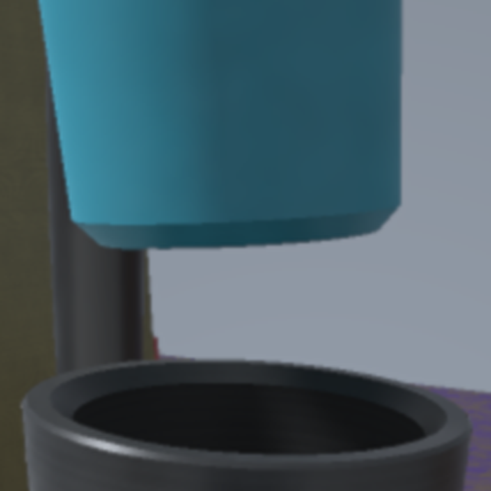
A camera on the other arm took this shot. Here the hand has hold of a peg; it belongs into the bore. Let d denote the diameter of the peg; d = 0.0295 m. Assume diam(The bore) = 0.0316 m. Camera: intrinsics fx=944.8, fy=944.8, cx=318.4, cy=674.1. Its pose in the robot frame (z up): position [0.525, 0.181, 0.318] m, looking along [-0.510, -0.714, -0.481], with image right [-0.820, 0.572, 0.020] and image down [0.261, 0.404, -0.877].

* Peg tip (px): (240, 235)
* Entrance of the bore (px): (252, 400)
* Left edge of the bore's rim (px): (73, 391)
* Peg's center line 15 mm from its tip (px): (225, 38)
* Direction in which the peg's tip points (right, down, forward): [0.04, 0.87, 0.49]
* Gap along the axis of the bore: 12.8 mm
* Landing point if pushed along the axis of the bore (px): (237, 378)
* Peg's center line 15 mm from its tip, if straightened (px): (244, 39)
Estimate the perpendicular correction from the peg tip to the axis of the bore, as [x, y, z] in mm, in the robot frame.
[3.5, 8.6, -0.1]
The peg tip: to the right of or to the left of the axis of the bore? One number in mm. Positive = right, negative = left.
-1.5
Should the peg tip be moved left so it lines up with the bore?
No
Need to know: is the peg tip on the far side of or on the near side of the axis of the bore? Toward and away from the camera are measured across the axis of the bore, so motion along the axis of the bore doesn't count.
Far side
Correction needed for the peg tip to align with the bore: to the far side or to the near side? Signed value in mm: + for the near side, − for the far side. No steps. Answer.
9.1
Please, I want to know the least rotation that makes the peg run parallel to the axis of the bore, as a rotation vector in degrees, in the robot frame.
[-3, -5, 0]
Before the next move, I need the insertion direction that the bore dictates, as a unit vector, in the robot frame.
[0.04, -0.02, -1.00]
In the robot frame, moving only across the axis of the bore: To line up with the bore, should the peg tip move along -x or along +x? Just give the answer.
+x
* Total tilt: 6 deg
